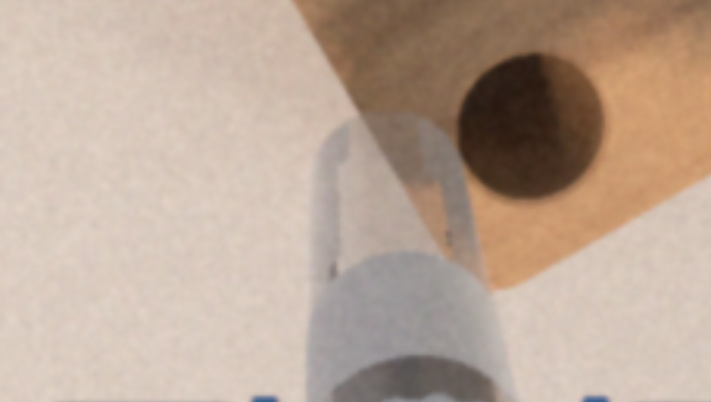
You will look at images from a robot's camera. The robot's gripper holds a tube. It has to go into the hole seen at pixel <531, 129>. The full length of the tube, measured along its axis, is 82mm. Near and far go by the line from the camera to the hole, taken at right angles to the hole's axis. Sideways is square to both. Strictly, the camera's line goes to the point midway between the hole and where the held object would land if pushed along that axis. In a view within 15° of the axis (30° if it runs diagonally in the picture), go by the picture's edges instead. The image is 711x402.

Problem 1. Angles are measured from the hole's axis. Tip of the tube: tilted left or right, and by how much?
Right by 5°

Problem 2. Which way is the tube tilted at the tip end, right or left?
Right

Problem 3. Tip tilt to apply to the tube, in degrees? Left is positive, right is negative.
+5°

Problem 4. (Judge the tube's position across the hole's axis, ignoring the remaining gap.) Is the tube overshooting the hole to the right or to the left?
left
